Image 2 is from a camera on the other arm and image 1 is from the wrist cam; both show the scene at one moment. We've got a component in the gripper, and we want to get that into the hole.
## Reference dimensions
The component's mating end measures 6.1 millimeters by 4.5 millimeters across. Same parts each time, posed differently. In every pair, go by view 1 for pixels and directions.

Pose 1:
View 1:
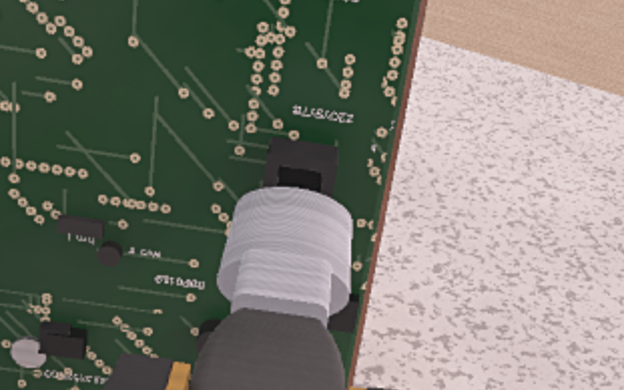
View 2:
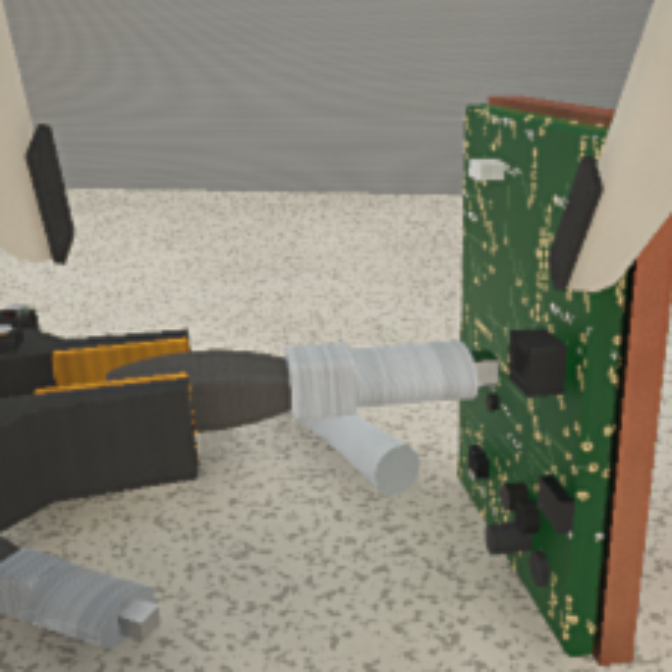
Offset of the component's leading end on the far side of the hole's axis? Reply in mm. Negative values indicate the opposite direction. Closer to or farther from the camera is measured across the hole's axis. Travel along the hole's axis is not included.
0
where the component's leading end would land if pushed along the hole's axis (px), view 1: (298,186)

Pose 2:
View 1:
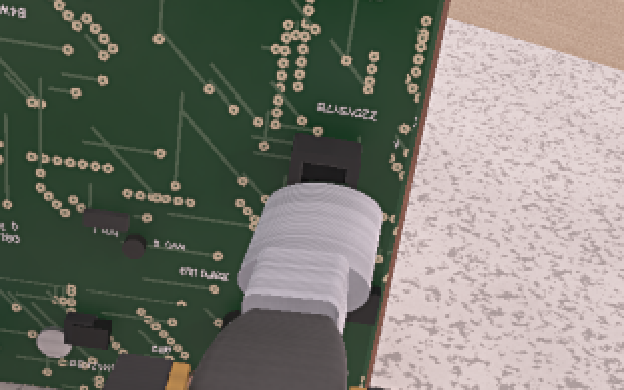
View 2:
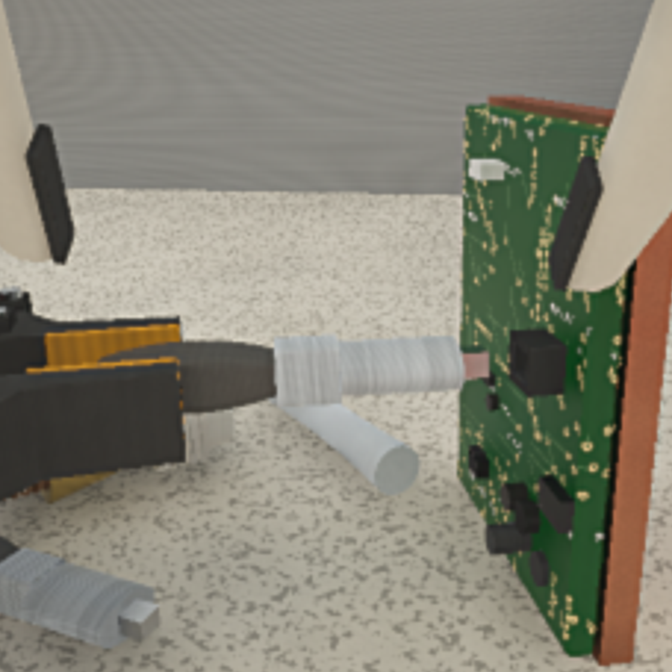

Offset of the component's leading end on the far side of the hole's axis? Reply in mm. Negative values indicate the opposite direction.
-1
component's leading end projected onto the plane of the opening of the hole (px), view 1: (330,174)

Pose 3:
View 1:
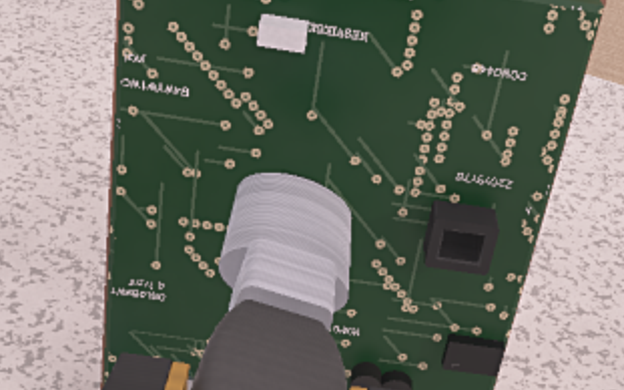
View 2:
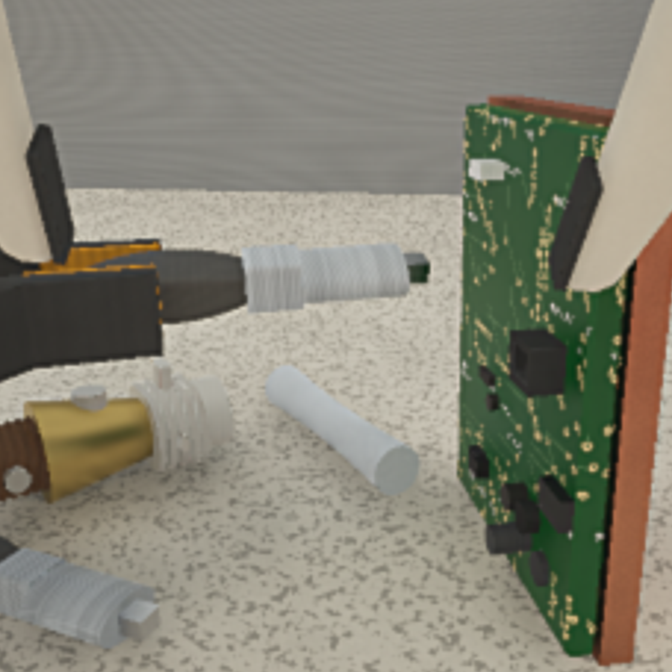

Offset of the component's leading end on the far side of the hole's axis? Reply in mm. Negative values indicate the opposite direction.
-17
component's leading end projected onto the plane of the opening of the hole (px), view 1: (301,158)
